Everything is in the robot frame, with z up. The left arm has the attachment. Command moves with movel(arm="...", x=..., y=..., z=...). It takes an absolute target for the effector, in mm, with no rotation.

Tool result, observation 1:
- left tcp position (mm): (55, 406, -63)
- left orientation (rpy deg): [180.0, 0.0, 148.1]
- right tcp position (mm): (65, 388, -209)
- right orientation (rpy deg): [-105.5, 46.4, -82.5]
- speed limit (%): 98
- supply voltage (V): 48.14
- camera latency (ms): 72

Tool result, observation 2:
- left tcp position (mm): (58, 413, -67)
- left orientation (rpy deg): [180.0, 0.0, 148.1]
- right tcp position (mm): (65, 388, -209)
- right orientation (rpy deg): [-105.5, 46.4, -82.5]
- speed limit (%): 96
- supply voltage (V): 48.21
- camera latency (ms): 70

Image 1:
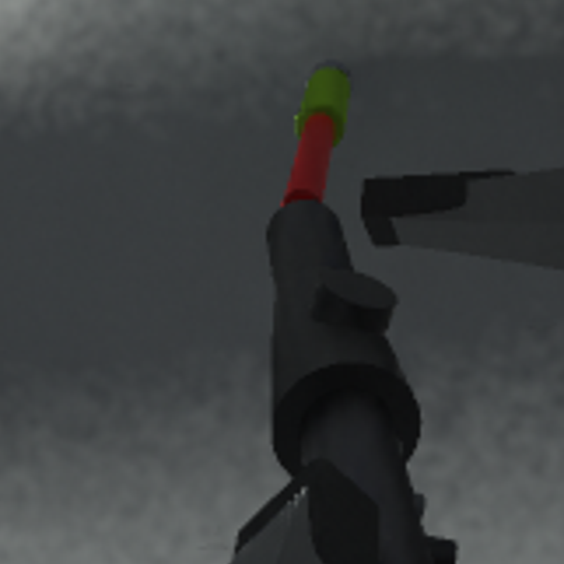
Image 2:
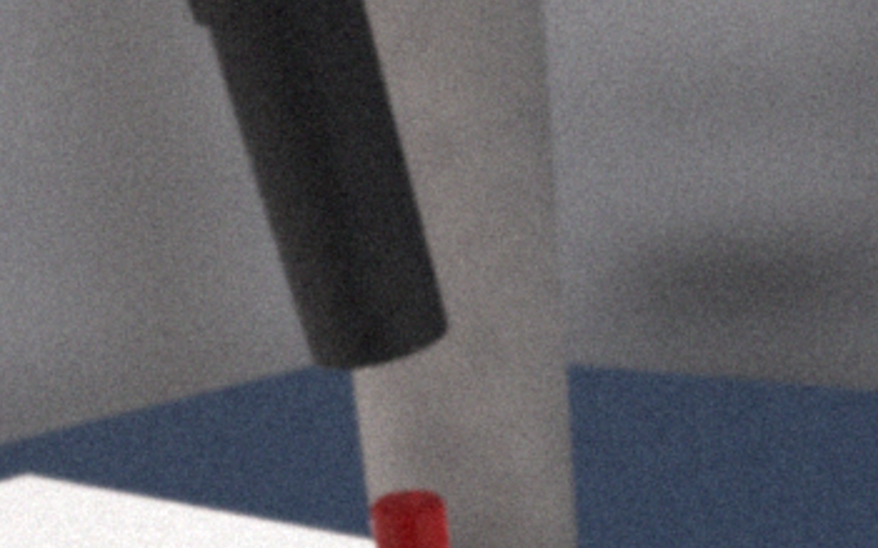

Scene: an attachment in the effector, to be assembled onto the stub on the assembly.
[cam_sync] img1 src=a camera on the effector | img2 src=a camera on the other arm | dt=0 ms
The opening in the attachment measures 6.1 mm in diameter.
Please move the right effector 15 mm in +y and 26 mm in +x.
movel(arm="right", x=91, y=403, z=-209)
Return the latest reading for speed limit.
96%
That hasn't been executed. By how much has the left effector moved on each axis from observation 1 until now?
(3, 7, -4)
